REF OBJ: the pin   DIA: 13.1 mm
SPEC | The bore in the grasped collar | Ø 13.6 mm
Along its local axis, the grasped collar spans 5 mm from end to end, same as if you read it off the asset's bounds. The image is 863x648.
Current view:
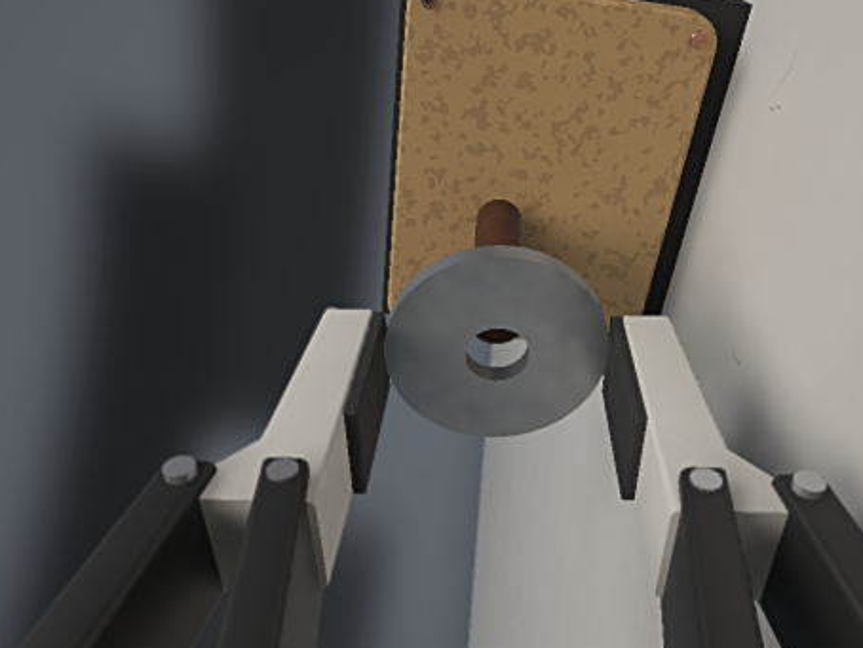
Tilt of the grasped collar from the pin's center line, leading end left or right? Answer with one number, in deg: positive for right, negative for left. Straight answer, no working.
-3
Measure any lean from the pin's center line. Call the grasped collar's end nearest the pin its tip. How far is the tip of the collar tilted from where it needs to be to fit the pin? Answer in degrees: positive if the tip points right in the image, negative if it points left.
-3°
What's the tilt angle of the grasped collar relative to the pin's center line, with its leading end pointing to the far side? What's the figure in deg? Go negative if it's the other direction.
-4
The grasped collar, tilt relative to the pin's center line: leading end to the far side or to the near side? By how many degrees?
4° to the near side
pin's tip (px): (496, 319)
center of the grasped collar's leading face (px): (496, 341)
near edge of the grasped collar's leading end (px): (499, 244)
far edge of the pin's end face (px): (496, 344)
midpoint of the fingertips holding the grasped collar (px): (496, 352)
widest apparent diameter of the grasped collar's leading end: 219 px
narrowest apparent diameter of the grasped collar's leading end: 177 px
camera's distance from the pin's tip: 16.7 cm
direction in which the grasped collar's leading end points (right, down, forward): [-0.03, -0.60, 0.80]
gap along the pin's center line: 9.5 mm
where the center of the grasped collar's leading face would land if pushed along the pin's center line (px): (496, 319)
